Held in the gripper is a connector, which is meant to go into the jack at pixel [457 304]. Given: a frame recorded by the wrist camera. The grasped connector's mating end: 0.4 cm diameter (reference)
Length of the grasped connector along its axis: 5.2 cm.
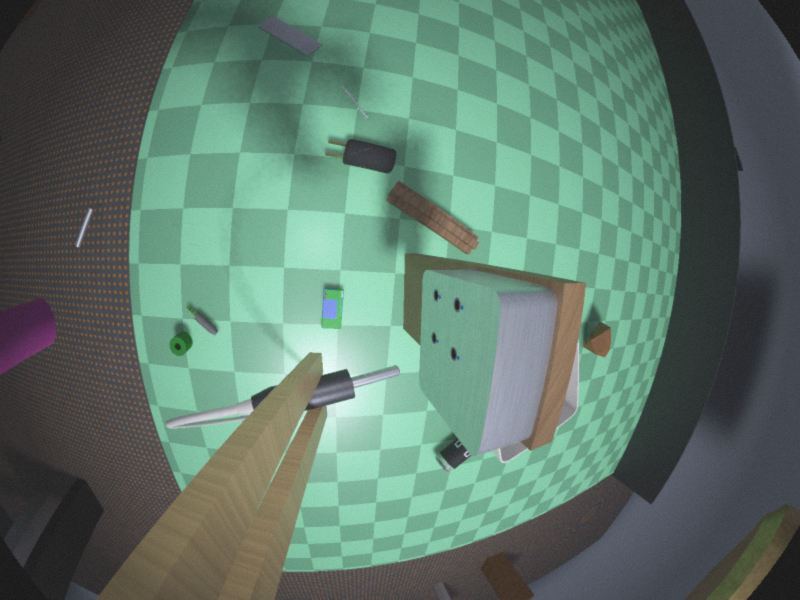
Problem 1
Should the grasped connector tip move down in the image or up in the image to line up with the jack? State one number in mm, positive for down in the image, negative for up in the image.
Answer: -24
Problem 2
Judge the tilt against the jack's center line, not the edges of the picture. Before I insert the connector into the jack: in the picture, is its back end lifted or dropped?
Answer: Dropped
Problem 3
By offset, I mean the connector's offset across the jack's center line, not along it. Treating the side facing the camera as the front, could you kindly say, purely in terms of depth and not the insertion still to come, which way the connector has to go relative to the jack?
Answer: Toward the back
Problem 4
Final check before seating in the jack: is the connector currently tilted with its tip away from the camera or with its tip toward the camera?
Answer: It is tilted with its tip 4° away from the camera.
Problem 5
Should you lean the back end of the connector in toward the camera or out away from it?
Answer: away
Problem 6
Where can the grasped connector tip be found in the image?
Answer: (398, 369)
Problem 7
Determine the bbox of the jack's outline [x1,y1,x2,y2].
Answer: [454, 299, 459, 310]
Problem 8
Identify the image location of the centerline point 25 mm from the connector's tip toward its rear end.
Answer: (330, 388)
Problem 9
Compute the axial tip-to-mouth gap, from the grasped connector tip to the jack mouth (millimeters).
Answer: 33 mm
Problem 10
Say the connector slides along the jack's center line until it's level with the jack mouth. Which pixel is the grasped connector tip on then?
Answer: (477, 359)
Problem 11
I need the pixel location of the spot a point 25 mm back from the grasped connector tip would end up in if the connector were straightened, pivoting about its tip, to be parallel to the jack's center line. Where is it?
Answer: (328, 376)
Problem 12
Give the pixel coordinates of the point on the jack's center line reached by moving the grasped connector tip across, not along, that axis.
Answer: (385, 308)
